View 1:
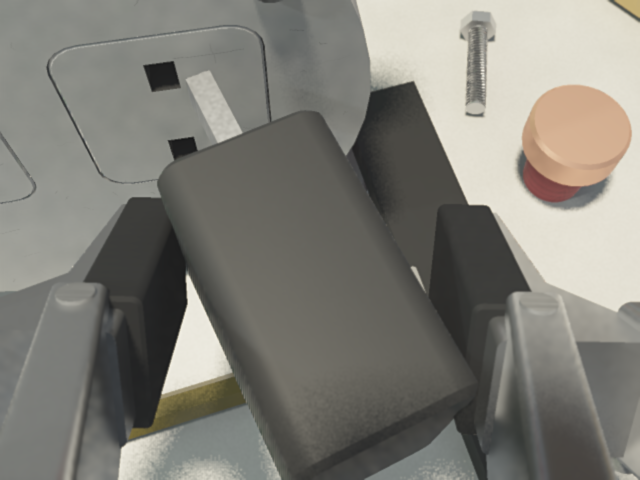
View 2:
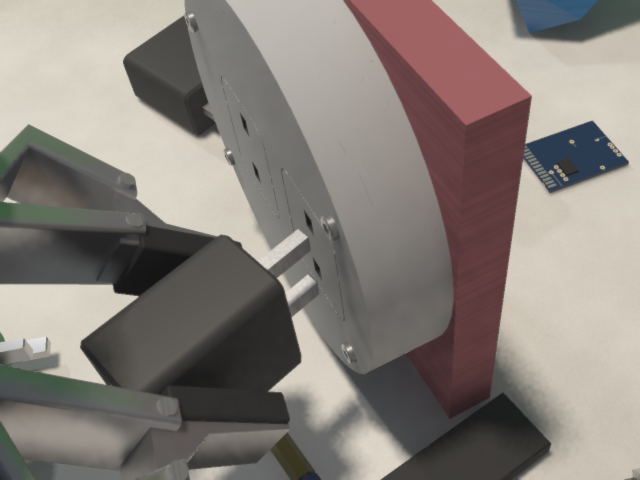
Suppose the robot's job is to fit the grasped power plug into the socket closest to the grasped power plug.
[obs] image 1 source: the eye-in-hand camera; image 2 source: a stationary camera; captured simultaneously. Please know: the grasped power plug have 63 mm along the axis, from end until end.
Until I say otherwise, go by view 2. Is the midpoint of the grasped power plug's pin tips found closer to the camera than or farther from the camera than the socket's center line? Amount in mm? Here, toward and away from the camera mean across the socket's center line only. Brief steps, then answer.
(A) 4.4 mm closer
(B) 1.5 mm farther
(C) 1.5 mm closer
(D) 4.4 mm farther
View 2: tip at [310, 262], socket at [313, 246]
View 1: tip at [206, 122], socket at [174, 115]
Let g be the gap along the axis, d the offset away from view 2's camera, and s the offset downward in view 2
s ≈ 3.6 mm
In view 2 it looks 2.6 mm out along the axis: 0.98 g + 0.19 d = 2.6
In view 1 it looks 5.3 mm across the axis (right is positive): -0.5 d + 0.86 s = 5.3
Solving: g = 3.5 mm, d = -4.4 mm
Answer: A
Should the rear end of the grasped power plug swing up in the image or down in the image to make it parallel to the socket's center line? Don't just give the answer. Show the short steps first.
Tip at [310, 262]
50 mm back along its center line: [169, 377]
If it were straight, that would be at [144, 339]
The difference has a component of 44.5 px down in the image
At about 3.78 px/mm, that's 44.5 / 3.78 = 11.8 mm
Its rear end leans asin(11.8 / 50) = 14° that way, so its tip points up in the image
Answer: Up
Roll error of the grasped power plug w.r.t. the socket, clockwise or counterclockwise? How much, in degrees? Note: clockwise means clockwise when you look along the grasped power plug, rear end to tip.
1° clockwise
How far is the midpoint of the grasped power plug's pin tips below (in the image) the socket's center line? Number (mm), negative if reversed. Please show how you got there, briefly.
Tip at [310, 262], socket at [313, 246]
Gap along the axis ≈ 3.5 mm
Pushed straight in, it lands at [321, 257]
Its miss has a component of 12.5 px down in the image
Scale that way ≈ 3.5 px/mm
Offset = 12.5 / 3.5 = 3.6 mm
Answer: +3.6
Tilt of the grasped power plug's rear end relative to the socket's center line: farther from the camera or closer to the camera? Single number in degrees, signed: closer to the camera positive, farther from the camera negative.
+9
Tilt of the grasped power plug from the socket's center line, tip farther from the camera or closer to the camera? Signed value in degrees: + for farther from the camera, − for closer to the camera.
+9
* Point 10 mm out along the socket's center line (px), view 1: [179, 164]
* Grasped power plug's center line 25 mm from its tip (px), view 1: [266, 241]
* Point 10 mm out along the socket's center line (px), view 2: [282, 261]
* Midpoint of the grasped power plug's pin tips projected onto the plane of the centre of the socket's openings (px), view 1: [204, 106]
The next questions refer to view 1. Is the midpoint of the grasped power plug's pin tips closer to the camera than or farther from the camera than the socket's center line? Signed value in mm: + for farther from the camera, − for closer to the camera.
-1.9
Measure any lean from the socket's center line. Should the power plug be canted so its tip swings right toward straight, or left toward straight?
Right
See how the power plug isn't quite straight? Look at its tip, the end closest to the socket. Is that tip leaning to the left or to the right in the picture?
Left
